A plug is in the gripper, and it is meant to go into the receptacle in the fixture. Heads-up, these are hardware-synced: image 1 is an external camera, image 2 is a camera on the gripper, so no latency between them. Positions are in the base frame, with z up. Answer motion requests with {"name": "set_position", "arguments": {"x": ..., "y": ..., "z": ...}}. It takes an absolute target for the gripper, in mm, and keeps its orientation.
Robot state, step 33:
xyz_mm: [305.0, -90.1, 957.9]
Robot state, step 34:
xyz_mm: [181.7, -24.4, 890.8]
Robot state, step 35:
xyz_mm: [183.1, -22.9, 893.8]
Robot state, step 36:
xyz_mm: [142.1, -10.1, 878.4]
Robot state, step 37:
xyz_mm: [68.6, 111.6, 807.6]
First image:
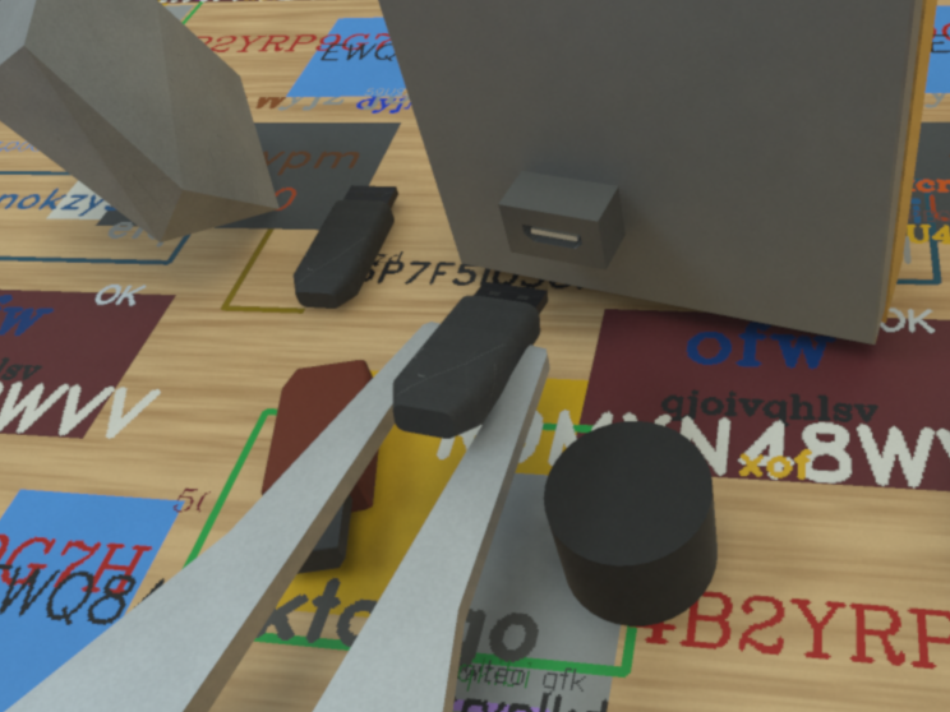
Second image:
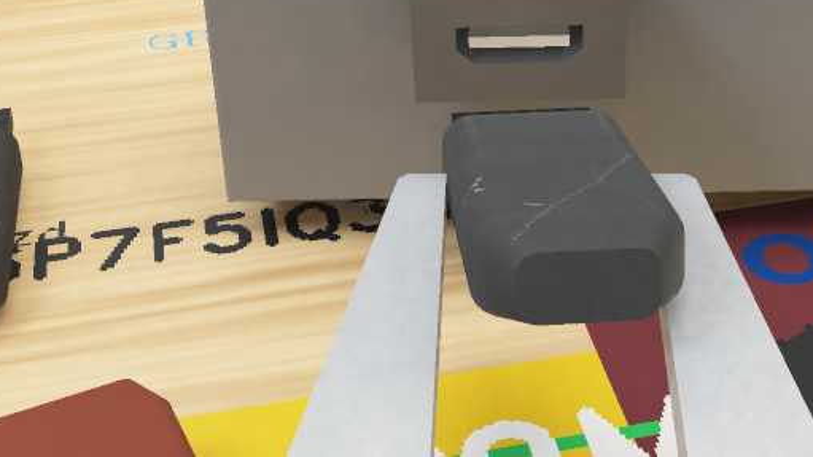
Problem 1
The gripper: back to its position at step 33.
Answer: {"name": "set_position", "arguments": {"x": 305.0, "y": -90.1, "z": 957.9}}
